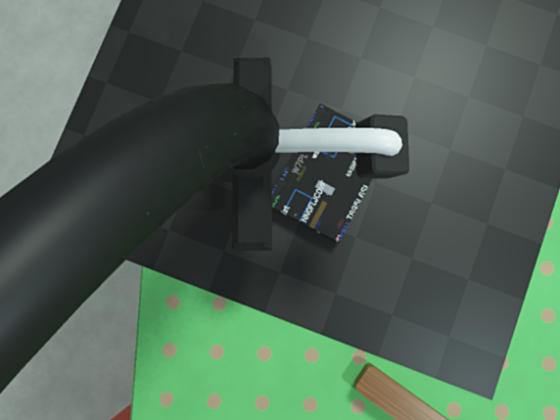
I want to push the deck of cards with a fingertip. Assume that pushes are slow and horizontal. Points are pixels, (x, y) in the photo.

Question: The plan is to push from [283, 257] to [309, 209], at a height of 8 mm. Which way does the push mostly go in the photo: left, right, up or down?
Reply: up

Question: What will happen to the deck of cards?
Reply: It slides along with almost no turn.
